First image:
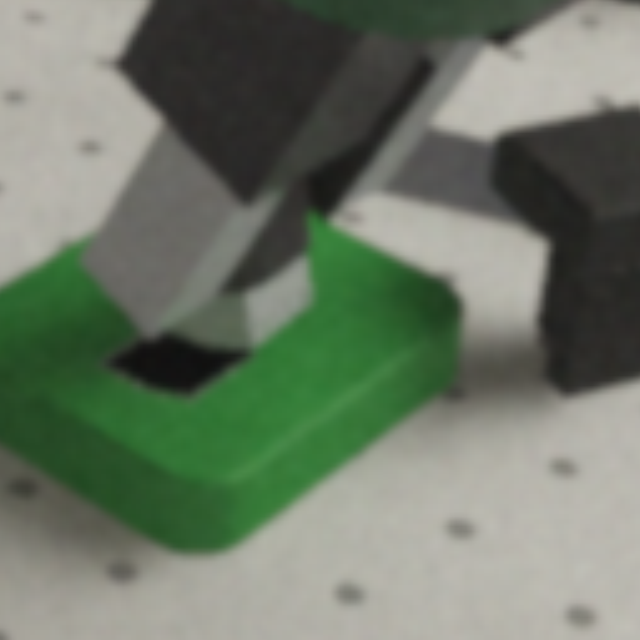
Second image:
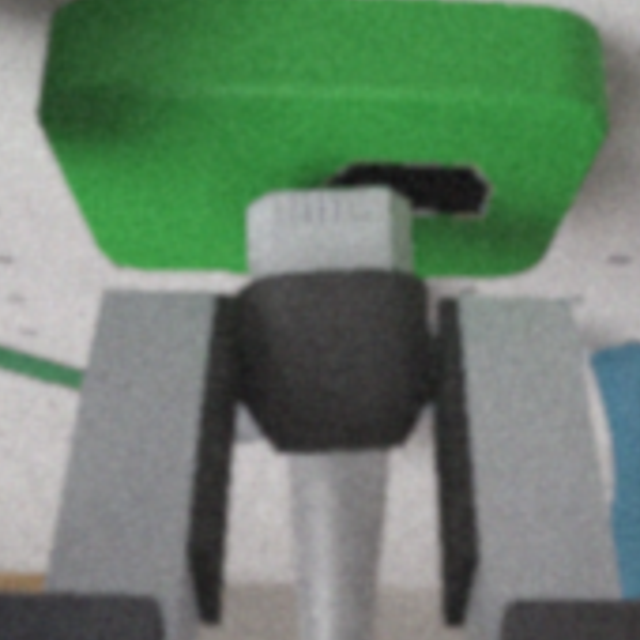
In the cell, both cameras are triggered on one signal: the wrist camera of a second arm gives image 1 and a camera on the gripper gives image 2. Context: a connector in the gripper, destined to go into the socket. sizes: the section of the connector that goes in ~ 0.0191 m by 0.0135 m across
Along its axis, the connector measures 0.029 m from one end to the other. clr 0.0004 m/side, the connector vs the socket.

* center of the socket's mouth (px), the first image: (184, 355)
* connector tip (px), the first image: (245, 312)
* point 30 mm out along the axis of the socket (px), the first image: (195, 178)
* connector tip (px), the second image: (328, 206)
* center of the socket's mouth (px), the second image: (408, 188)
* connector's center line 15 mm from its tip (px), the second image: (334, 329)
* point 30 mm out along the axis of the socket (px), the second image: (408, 425)
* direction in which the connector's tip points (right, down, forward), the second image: [-0.06, -0.99, 0.09]
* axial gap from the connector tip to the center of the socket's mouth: 4 mm
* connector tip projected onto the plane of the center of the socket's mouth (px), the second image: (329, 176)
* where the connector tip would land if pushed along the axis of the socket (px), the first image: (243, 334)
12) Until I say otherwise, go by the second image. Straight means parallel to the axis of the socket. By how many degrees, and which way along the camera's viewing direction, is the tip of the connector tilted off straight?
9° toward the camera
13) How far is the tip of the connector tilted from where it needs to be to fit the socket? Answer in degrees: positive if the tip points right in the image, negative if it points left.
-4°
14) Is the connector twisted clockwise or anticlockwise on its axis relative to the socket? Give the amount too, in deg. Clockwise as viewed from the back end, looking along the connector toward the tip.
0 degrees
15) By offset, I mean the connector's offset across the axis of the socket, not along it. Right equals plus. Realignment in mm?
10 mm
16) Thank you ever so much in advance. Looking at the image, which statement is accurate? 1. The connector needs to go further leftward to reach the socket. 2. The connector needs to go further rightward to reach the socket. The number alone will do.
2
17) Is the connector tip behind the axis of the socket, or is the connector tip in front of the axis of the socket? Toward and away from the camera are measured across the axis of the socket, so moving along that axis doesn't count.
in front
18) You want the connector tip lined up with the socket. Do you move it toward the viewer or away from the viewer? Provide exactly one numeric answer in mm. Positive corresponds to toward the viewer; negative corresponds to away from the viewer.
-3
